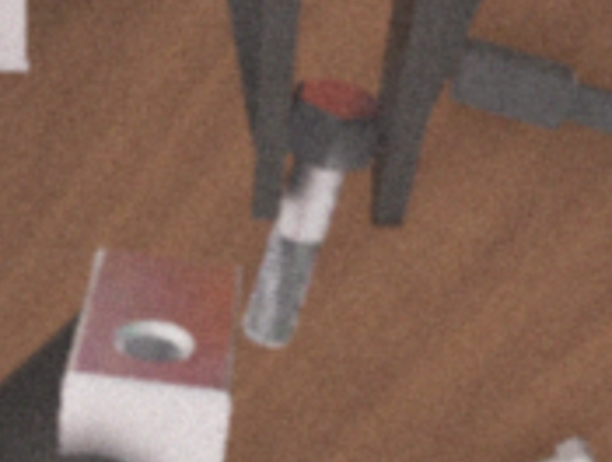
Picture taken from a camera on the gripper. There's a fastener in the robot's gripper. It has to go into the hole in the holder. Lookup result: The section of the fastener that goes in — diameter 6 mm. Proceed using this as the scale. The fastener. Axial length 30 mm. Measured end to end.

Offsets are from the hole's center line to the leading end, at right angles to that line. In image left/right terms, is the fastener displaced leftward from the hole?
No
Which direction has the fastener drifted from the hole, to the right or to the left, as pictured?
It has drifted to the right.
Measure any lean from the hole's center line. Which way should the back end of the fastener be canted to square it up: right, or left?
It should be canted left.
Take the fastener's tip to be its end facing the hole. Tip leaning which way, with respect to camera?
Away from the camera.
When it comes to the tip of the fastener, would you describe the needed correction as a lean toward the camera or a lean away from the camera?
Toward
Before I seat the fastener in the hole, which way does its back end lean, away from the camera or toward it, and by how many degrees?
Toward the camera, by 5 degrees.
